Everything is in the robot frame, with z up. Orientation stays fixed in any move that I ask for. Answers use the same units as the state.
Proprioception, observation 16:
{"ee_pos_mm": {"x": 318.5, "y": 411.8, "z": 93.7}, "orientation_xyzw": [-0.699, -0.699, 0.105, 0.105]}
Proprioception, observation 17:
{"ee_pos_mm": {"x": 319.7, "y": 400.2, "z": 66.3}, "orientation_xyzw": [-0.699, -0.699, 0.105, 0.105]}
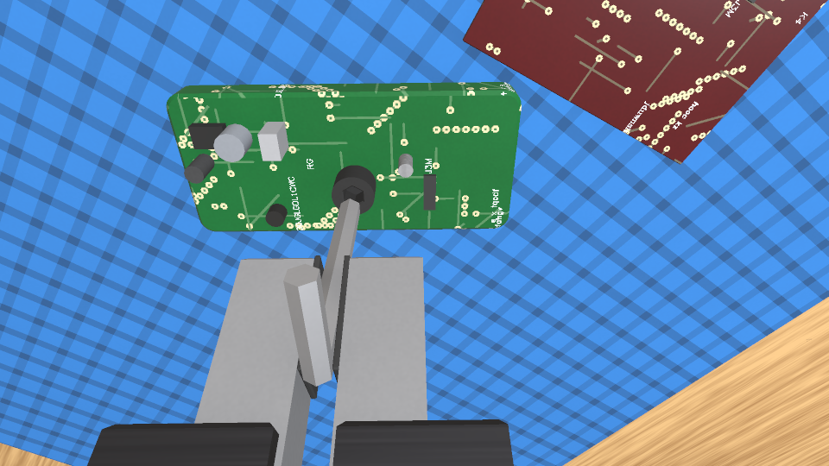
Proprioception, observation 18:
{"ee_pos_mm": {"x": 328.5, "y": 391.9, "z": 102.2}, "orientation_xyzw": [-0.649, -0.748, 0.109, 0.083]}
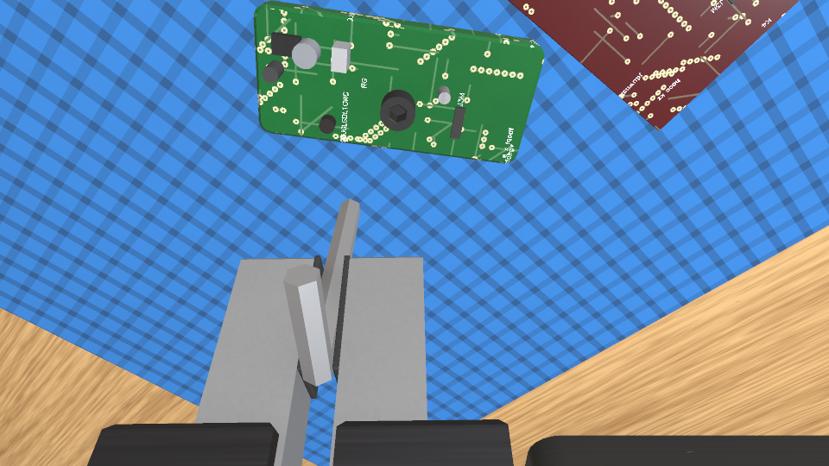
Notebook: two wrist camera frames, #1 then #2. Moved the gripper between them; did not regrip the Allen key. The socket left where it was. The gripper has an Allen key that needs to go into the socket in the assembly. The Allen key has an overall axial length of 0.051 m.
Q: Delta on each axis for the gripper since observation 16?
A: {"x": 10.0, "y": -19.9, "z": 8.5}
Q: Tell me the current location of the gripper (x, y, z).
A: {"x": 328.5, "y": 391.9, "z": 102.2}
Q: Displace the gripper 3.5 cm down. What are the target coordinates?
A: {"x": 328.5, "y": 391.9, "z": 67.2}
